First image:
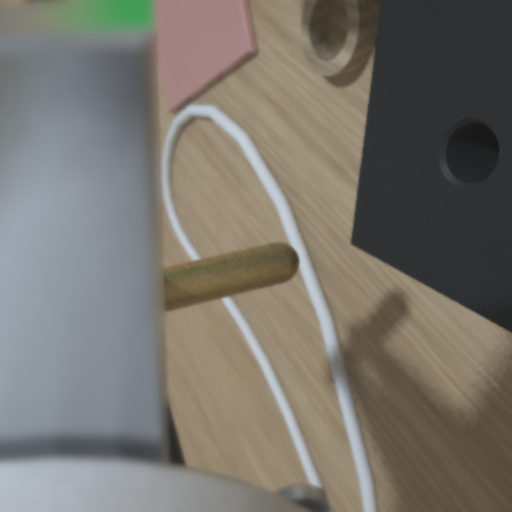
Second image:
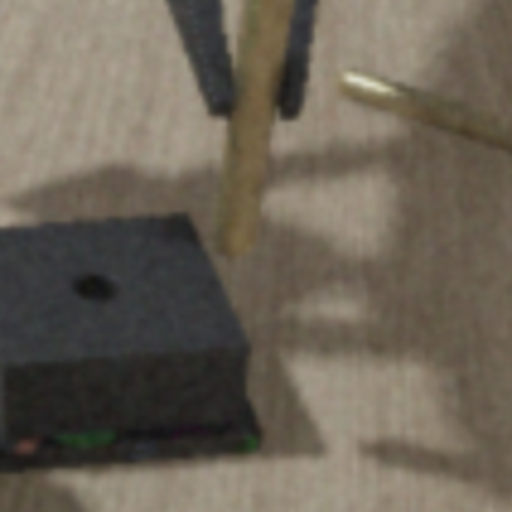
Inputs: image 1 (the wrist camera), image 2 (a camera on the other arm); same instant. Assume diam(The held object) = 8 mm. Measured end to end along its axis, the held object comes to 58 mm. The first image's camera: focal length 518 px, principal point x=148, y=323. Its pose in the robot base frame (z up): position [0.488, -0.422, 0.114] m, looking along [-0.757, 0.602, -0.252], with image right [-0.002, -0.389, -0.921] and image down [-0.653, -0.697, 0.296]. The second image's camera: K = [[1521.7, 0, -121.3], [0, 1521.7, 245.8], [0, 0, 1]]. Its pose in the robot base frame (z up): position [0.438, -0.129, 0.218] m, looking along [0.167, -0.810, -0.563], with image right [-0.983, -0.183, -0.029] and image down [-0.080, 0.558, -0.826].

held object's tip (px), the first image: x=296, y=258
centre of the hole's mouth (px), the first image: x=467, y=154
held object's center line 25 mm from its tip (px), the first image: x=172, y=287
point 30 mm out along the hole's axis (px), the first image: x=300, y=201
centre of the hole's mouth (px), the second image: x=97, y=286
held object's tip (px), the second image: x=231, y=252
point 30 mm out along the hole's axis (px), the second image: x=106, y=155
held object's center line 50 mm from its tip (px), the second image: x=265, y=14
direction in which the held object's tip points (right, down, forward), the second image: [0.04, 0.77, 0.64]
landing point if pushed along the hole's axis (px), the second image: x=221, y=329
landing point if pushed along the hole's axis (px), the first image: x=370, y=235
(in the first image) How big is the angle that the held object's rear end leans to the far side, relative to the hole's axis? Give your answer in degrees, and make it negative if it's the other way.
+4
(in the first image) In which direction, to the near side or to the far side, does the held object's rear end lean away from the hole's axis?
far side
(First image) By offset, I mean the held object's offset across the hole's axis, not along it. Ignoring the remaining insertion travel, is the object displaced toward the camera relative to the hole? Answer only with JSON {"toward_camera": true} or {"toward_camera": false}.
{"toward_camera": false}
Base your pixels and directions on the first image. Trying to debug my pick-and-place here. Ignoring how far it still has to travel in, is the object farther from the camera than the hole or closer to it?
Farther
